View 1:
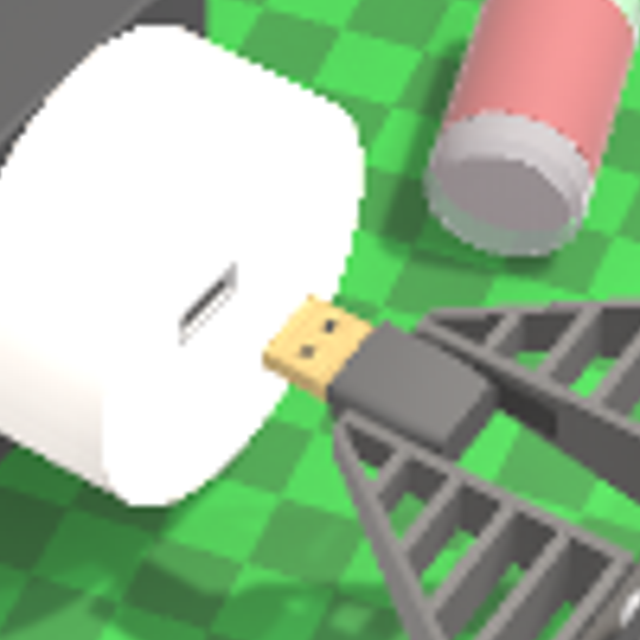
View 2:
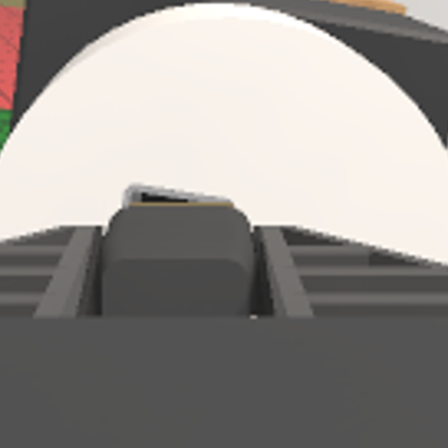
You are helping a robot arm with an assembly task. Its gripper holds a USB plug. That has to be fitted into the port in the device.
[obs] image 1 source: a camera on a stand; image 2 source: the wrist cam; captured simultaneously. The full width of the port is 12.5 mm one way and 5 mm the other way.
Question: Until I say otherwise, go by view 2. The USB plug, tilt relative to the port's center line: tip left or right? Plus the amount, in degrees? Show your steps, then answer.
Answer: Tip at (181, 220)
30 mm back along its center line: (175, 299)
If it were straight, that would be at (184, 301)
The difference has a component of 8.5 px left
At about 11.04 px/mm, that's 8.5 / 11.04 = 0.8 mm
Its tail end leans asin(0.8 / 30) = 2° that way, so its tip points right
Answer: right, 2°
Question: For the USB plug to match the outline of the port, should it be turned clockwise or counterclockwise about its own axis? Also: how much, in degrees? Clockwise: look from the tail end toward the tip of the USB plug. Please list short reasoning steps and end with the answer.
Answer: Across its tip, its midline runs from (129, 220) to (233, 220)
Matched to the port, that would run from (130, 212) to (232, 229)
So it's rolled about 10° counterclockwise
Answer: clockwise, 10°
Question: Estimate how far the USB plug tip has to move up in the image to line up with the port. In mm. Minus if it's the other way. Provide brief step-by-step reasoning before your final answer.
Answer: Tip at (181, 220), port at (177, 217)
Gap along the axis ≈ 13.6 mm
Pushed straight in, it lands at (180, 194)
Its miss has a component of 22.9 px up in the image
Scale that way ≈ 7.71 px/mm
Offset = 22.9 / 7.71 = 3.0 mm
Answer: -3.0
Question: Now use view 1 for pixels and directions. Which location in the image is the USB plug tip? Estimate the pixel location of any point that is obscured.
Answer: (286, 330)
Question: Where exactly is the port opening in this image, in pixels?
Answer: (207, 304)
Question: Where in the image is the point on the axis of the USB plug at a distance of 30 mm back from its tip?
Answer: (463, 426)
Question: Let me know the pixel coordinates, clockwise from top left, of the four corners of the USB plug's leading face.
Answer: (310, 291), (312, 310), (263, 369), (260, 350)
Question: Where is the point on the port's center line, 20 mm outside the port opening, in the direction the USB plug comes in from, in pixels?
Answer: (324, 364)
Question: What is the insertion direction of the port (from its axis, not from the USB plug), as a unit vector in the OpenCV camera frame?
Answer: [-0.80, -0.41, 0.45]
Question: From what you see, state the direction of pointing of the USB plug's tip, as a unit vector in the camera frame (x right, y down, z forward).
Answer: [-0.78, -0.42, 0.46]
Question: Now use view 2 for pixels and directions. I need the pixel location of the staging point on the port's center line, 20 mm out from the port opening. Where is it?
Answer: (178, 261)
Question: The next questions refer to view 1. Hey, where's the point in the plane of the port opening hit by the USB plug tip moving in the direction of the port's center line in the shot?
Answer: (207, 289)
